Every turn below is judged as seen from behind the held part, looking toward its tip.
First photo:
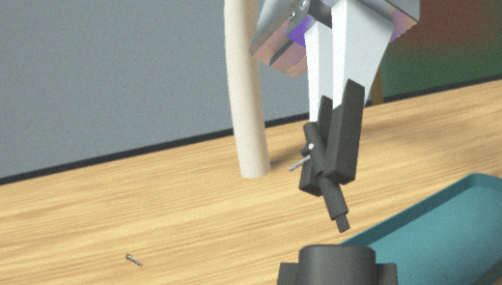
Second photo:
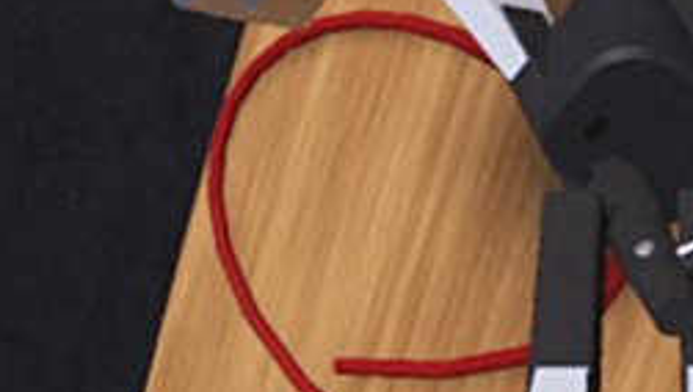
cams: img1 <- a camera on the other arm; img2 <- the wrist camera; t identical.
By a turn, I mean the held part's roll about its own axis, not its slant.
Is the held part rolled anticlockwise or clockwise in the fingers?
anticlockwise
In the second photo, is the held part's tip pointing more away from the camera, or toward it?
away
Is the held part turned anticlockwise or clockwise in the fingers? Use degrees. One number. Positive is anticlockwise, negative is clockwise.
+22
